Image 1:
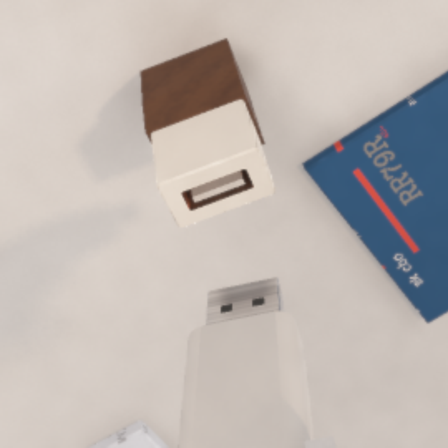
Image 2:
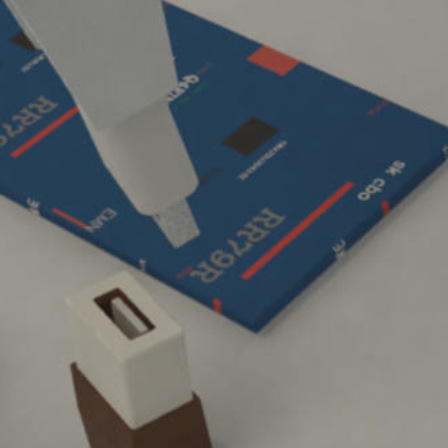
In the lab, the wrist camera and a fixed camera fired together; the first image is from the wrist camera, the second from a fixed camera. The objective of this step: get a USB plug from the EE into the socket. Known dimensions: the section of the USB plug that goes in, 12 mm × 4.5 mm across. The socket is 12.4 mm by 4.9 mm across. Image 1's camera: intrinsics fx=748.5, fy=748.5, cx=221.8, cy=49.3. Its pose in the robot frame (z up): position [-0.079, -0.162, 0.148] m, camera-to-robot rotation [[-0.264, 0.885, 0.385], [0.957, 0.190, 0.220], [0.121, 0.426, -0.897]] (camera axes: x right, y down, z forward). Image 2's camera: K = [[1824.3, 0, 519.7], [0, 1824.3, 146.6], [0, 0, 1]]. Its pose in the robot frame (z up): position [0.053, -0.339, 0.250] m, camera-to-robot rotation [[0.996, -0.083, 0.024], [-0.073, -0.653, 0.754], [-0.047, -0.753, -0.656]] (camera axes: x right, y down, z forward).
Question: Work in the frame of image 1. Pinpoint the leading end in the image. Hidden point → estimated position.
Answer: [245, 294]
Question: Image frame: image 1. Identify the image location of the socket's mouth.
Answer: [217, 190]
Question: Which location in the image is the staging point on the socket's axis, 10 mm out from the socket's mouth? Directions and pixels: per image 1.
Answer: [226, 229]
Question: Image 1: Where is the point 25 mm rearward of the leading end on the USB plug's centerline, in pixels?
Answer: [246, 410]
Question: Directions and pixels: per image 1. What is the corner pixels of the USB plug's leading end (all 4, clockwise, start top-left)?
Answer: [207, 290], [277, 276], [283, 298], [214, 312]
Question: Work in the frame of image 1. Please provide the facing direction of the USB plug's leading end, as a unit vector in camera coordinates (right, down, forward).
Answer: [0.02, -0.32, 0.95]
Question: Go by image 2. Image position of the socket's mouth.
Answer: [124, 313]
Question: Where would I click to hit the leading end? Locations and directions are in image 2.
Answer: [171, 218]
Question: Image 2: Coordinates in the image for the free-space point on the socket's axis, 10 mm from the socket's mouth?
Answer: [116, 267]
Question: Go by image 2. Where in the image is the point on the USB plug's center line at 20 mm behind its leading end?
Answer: [136, 139]
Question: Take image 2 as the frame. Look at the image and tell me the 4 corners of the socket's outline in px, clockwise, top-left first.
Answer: [91, 299], [118, 286], [157, 328], [130, 341]
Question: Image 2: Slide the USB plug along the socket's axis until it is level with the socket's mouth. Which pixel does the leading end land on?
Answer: [180, 291]
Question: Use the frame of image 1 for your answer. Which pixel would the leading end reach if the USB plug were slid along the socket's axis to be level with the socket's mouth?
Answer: [230, 229]
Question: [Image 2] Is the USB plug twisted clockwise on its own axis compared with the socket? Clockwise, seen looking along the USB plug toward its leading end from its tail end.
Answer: Yes
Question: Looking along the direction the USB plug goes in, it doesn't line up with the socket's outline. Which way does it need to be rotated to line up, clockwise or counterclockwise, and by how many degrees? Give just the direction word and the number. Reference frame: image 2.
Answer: counterclockwise 5
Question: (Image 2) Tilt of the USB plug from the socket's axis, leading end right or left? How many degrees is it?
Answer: Right, 11 degrees
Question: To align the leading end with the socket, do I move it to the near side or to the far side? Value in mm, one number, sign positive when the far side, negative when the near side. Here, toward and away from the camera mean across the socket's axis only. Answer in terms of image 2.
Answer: -3
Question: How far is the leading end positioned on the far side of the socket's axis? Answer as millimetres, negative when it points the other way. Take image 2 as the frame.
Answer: +3
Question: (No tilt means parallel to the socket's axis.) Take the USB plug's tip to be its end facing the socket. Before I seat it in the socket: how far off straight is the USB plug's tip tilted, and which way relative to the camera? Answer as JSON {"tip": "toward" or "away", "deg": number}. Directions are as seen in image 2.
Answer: {"tip": "away", "deg": 11}
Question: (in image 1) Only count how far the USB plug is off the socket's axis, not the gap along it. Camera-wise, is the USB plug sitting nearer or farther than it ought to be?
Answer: farther
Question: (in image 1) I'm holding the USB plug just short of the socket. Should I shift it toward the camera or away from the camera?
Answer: I should shift it toward the camera.
